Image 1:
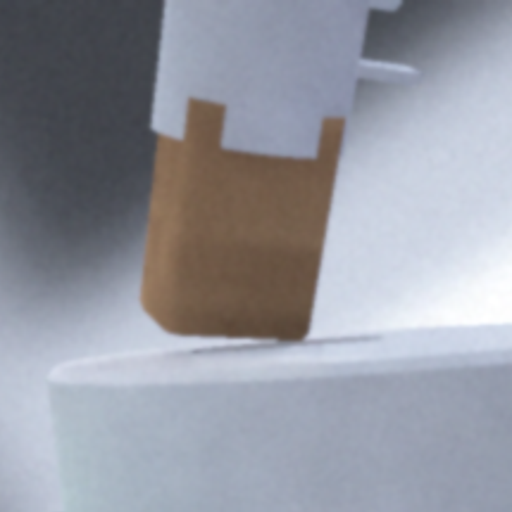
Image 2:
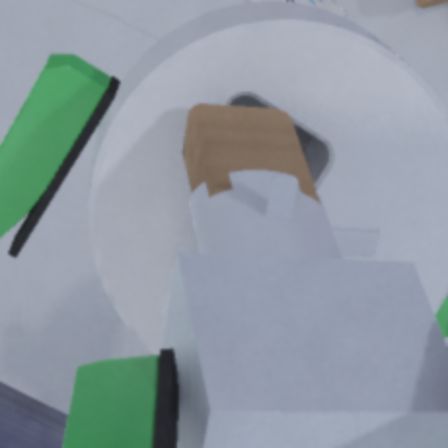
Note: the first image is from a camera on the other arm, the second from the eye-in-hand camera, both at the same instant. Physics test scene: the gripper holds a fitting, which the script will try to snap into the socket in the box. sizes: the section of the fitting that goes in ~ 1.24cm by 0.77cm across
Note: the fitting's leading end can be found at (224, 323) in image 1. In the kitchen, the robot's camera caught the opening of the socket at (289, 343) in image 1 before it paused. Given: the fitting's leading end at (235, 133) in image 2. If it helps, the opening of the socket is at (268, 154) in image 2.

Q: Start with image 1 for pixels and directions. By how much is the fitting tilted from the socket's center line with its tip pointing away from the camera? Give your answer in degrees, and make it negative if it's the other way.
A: 15

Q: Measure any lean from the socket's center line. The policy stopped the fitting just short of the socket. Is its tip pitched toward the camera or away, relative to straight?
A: Its tip is pitched away from the camera.

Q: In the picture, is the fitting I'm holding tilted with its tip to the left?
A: Yes

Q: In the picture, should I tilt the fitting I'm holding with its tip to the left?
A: No

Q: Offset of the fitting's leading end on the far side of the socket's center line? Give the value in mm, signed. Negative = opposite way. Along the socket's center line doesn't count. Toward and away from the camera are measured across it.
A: 0.6

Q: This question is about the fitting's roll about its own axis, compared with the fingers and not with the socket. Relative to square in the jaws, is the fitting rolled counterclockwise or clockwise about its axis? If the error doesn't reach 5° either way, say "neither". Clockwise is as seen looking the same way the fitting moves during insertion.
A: clockwise

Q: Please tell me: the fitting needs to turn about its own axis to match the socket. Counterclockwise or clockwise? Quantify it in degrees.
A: 25° clockwise

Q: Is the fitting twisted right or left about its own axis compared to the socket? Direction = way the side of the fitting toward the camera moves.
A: right
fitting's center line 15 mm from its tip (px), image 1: (251, 129)
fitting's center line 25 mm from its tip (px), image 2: (274, 265)
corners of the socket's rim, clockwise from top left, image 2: (239, 88), (337, 151), (295, 215), (198, 156)
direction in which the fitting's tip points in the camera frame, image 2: [-0.20, -0.74, 0.65]
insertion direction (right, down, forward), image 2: [-0.14, -0.48, 0.87]
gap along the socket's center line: 1.9 mm
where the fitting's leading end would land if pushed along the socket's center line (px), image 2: (234, 129)
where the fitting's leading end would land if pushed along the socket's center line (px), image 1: (226, 348)

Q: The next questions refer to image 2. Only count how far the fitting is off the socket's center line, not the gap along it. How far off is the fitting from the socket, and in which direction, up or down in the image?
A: 3.0 mm up

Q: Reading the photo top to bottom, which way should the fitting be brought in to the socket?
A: Toward the bottom
